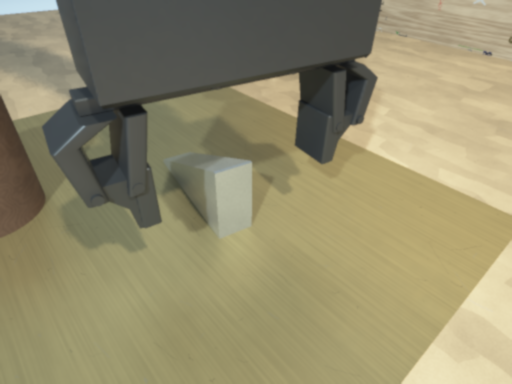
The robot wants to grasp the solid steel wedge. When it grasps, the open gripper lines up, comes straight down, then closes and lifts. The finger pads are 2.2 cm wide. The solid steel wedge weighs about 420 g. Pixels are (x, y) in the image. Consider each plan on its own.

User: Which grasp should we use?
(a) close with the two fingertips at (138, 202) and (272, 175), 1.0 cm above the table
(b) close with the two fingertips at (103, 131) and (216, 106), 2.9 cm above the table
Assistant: (a)

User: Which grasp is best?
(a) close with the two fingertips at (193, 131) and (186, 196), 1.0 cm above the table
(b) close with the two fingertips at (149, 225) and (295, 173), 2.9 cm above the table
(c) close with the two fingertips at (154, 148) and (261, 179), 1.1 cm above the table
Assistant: (b)

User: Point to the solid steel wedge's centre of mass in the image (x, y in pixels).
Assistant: (209, 182)

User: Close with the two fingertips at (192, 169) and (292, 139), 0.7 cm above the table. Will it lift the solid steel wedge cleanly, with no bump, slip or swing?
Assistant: No.

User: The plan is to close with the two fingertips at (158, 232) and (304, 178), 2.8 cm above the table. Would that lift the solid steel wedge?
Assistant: Yes

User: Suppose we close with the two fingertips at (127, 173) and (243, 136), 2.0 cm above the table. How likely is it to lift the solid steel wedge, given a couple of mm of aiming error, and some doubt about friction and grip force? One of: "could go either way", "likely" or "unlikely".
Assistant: could go either way
